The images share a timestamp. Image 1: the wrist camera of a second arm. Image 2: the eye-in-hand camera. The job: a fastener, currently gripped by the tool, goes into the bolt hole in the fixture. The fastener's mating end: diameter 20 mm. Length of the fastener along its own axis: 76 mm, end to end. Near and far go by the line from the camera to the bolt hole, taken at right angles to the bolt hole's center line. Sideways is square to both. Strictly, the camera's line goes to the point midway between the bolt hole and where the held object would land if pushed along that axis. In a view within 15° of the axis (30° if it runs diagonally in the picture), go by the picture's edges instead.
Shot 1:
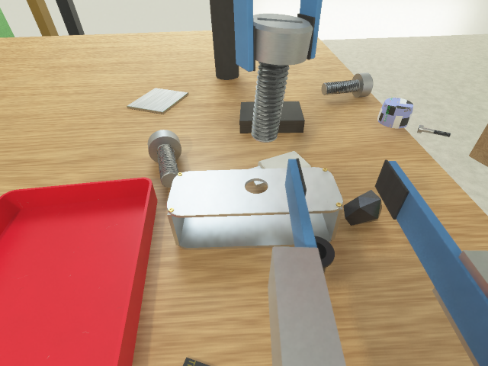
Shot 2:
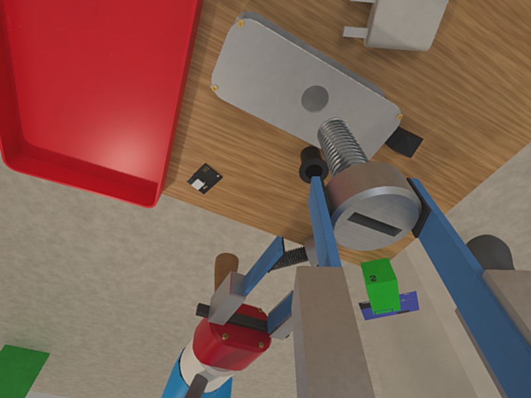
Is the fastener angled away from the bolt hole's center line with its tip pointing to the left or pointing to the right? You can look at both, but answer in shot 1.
left
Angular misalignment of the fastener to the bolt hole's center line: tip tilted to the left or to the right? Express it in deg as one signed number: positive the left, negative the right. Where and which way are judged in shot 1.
5.6
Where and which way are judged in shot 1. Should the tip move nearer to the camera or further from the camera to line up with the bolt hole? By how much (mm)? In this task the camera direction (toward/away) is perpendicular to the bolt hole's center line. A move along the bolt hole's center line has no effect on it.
nearer, 0.4 mm
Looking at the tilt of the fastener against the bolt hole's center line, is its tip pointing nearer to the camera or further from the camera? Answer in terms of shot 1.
further
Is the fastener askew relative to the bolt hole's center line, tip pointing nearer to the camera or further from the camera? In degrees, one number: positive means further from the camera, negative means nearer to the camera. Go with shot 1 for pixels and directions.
1.6
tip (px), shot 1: x=264, y=135
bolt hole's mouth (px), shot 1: x=256, y=185
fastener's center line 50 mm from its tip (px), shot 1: x=273, y=67
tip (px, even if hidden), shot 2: x=332, y=131
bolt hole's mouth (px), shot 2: x=315, y=99
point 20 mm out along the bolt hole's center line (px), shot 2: x=318, y=109
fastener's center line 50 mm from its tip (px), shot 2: x=356, y=184
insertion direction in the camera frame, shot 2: [0.01, -0.62, 0.78]
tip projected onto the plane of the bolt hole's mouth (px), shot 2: x=321, y=103
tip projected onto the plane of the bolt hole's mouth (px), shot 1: x=262, y=185
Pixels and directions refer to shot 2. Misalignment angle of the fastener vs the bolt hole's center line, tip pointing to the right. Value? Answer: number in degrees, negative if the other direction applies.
-1.6
